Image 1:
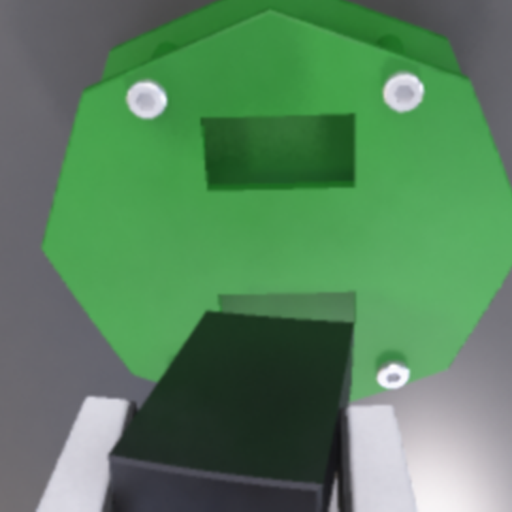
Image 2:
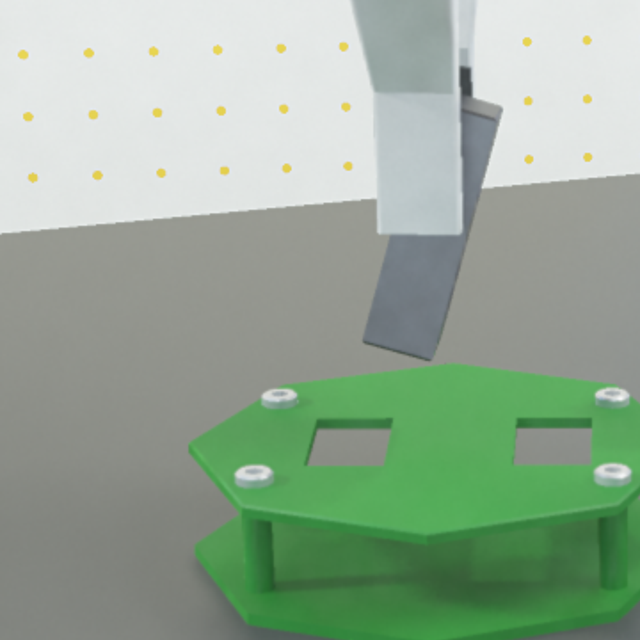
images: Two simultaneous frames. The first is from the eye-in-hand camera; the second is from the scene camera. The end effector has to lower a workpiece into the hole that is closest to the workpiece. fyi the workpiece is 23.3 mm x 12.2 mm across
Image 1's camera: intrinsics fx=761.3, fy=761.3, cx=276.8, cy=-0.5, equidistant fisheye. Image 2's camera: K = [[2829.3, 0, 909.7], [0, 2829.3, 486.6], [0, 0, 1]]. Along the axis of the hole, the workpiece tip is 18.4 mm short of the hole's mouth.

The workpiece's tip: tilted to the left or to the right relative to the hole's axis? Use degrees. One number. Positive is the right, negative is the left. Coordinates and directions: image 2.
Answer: -16
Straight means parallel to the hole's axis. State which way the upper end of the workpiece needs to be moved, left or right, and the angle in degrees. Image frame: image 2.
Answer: Left, 16 degrees
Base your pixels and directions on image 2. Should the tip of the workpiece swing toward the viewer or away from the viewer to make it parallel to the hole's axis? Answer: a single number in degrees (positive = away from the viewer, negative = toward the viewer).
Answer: +6
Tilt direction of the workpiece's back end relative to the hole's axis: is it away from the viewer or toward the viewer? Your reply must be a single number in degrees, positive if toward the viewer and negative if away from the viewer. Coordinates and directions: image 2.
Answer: -6
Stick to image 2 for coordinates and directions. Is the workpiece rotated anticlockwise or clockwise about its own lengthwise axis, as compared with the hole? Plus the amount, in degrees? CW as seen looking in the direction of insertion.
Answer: clockwise, 2°
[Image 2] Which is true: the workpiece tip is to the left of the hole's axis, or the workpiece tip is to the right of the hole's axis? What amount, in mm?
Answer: right, 10 mm
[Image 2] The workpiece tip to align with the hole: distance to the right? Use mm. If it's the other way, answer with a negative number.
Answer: -10
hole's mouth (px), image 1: (287,321)
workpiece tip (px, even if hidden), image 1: (279,350)
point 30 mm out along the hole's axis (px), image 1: (284,443)
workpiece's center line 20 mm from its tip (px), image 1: (254,413)
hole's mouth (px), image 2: (349,441)
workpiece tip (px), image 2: (402,341)
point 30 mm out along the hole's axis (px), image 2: (343,278)
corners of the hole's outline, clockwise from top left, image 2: (317,418), (393,418), (383,465), (303,466)
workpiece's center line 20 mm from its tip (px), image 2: (431,231)
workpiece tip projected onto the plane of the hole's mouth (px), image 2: (405,440)
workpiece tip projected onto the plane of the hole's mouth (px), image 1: (282,281)
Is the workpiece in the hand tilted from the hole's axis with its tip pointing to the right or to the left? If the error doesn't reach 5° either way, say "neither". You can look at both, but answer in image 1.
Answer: right
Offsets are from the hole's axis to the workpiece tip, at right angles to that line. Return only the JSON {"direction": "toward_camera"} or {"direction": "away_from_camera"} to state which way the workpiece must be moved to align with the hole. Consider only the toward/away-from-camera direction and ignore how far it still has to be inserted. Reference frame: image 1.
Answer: {"direction": "away_from_camera"}
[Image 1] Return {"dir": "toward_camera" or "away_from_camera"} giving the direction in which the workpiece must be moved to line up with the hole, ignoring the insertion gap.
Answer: {"dir": "away_from_camera"}
